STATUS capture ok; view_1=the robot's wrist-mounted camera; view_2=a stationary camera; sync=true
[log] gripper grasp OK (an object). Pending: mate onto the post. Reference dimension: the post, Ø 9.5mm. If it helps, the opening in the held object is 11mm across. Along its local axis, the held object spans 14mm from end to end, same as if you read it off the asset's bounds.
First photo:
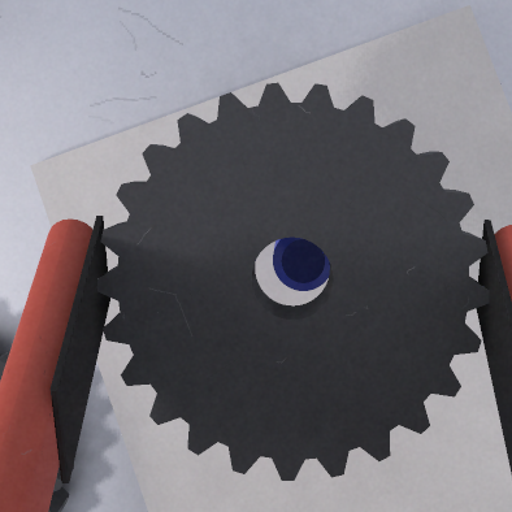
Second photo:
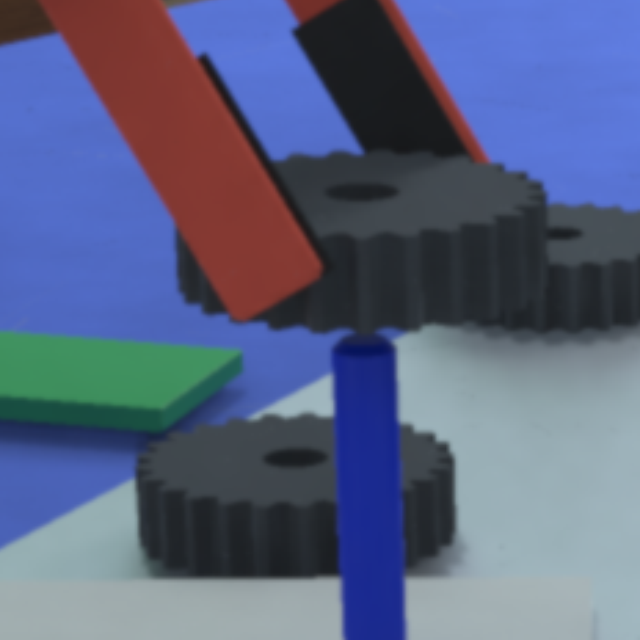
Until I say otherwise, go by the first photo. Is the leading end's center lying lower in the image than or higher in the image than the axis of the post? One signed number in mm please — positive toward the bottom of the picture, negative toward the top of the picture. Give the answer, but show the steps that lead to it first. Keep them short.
Leading end at (292, 267), post at (303, 261)
Gap along the axis ≈ 7.6 mm
Pushed straight on, it lands at (292, 262)
Its miss has a component of 1.5 px toward the bottom of the picture
Scale that way ≈ 6.58 px/mm
Offset = 1.5 / 6.58 = 0.2 mm
So: +0.2
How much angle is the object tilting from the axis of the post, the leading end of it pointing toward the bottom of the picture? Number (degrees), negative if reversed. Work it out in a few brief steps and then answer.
Leading end at (292, 267)
10 mm back along its center line: (292, 275)
If it were straight, that would be at (292, 275)
The difference has a component of 0.0 px toward the bottom of the picture
At about 7.32 px/mm, that's 0.0 / 7.32 = 0.0 mm
Its back end leans asin(0.0 / 10) = 0° that way
So: 0
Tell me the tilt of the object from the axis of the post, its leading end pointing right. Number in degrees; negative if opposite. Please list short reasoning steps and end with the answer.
Leading end at (292, 267)
10 mm back along its center line: (292, 275)
If it were straight, that would be at (292, 275)
The difference has a component of 0.0 px right
At about 7.22 px/mm, that's 0.0 / 7.22 = 0.0 mm
Its back end leans asin(0.0 / 10) = 0° that way
So: 0
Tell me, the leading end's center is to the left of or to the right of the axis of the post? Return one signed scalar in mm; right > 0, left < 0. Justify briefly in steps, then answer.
Leading end at (292, 267), post at (303, 261)
Gap along the axis ≈ 7.6 mm
Pushed straight on, it lands at (292, 262)
Its miss has a component of 10.9 px left
Scale that way ≈ 6.5 px/mm
Offset = 10.9 / 6.5 = 1.7 mm
So: -1.7
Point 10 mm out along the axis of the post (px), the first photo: (303, 267)
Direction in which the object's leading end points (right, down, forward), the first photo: [0.03, 0.09, 1.00]
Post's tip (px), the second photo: (363, 339)
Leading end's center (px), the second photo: (364, 285)
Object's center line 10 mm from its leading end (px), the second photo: (362, 217)
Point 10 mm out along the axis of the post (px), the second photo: (361, 272)
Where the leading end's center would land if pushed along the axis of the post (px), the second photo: (366, 335)
